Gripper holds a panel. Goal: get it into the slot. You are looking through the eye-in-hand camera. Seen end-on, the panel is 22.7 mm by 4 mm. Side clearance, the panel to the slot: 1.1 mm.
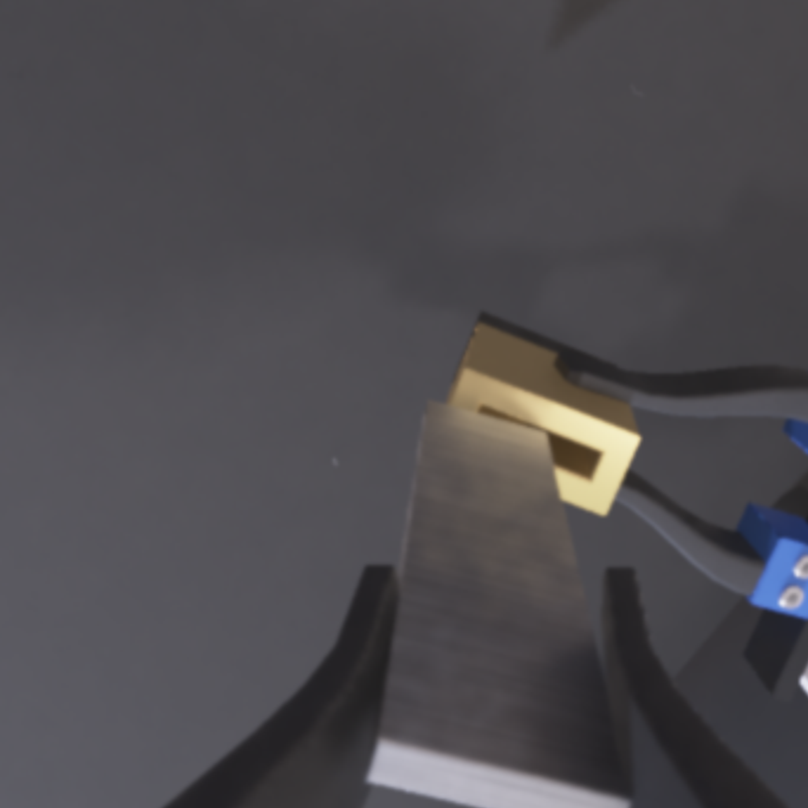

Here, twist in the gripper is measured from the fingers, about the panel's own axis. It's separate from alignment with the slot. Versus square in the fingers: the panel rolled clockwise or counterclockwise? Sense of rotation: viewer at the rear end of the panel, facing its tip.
clockwise
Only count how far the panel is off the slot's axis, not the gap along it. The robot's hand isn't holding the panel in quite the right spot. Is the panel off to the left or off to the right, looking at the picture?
It's off to the left.
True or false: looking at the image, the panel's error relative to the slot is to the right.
False
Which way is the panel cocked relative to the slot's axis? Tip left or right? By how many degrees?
left, 4°
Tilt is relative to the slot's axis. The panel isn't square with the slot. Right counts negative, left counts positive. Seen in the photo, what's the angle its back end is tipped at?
-4°
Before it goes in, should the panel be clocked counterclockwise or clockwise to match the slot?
clockwise
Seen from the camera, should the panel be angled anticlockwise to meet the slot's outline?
No
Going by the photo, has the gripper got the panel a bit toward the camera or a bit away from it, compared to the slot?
A bit toward the camera, 4 mm.
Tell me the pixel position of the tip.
(484, 425)
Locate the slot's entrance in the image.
(536, 442)
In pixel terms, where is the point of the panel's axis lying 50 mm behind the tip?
(489, 542)
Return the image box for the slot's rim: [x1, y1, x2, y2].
[469, 404, 602, 480]
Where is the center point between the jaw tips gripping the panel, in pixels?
(500, 619)
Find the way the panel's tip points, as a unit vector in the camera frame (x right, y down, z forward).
[-0.06, -0.15, 0.99]
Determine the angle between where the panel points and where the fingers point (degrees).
4°
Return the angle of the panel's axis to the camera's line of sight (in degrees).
18°
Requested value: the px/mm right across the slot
5.3
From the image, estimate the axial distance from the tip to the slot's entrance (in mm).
4 mm
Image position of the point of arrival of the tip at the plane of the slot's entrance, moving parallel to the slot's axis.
(485, 419)
